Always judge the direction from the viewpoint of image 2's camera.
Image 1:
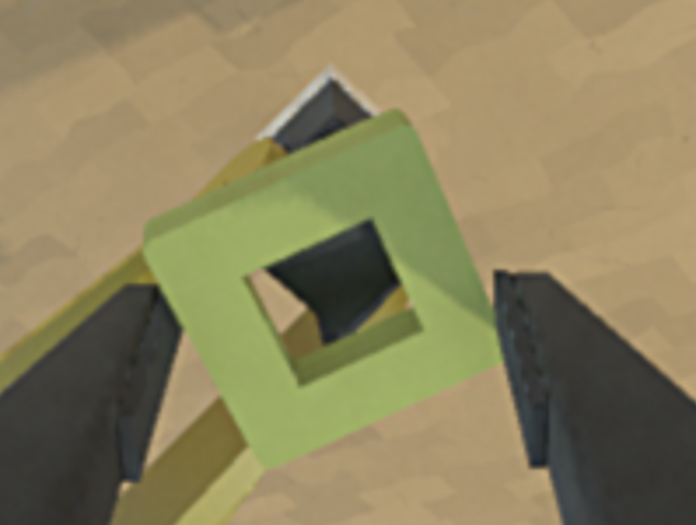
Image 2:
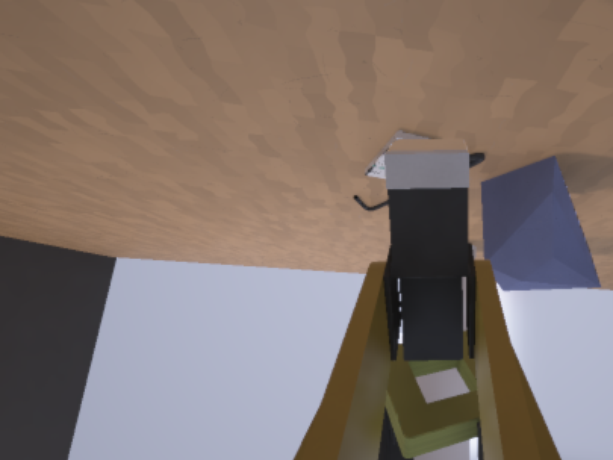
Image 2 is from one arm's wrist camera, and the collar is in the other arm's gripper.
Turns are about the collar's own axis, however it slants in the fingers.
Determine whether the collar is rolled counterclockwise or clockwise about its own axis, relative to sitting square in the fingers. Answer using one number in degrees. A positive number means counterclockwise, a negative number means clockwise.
-21.3
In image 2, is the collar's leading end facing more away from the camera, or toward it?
Toward
